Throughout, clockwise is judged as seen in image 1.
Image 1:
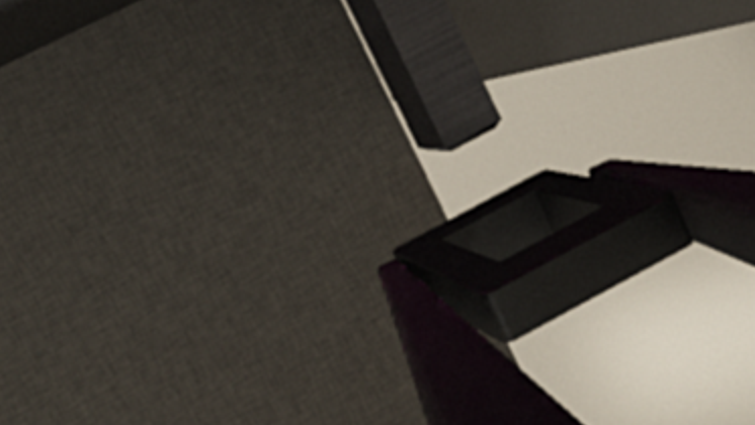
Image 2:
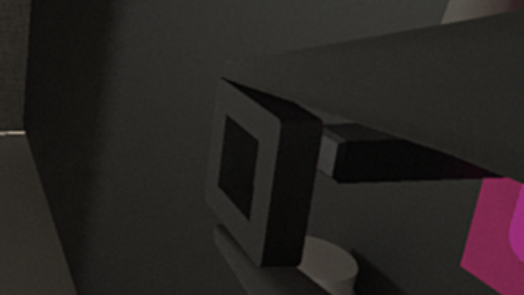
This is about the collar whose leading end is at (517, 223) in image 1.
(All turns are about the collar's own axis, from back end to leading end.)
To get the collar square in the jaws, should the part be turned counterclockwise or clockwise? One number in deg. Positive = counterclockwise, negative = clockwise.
-8.3
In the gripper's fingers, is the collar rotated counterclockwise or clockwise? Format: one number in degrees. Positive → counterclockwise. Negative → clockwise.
8.3
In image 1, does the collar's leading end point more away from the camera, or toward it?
Toward
